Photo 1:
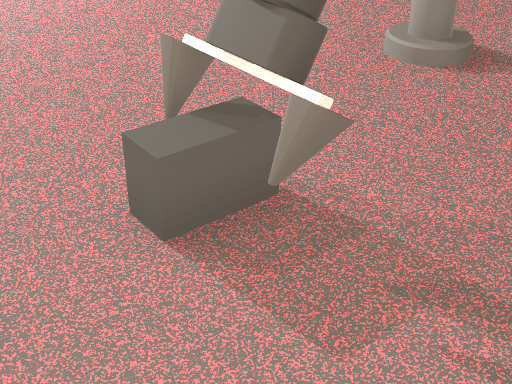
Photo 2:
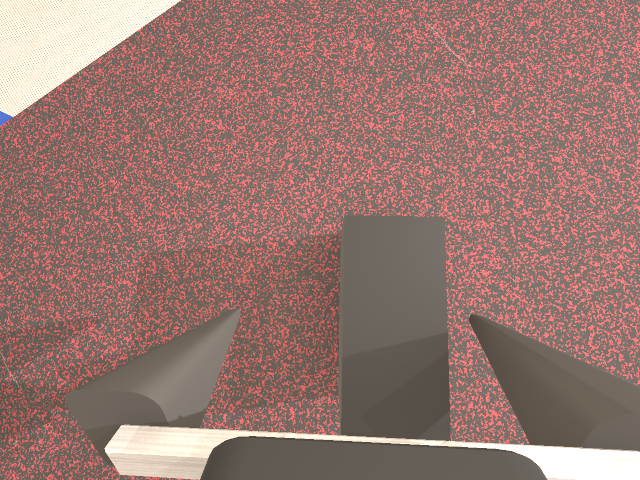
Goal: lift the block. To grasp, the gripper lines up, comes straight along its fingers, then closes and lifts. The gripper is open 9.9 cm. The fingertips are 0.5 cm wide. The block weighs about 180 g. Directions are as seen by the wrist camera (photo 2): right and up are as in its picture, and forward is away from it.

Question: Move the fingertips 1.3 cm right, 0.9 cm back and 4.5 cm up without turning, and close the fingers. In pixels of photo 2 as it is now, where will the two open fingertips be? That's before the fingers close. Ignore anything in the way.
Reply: [266, 209] and [517, 208]

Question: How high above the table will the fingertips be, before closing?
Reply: 5.9 cm

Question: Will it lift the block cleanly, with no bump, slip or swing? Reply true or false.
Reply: false

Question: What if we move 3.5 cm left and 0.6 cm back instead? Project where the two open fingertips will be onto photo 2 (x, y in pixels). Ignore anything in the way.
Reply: [152, 316] and [390, 322]

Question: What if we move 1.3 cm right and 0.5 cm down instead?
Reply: [269, 324] and [500, 330]

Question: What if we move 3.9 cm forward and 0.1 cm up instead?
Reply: [261, 292] and [429, 295]

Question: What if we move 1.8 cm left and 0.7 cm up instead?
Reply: [199, 296] and [426, 300]
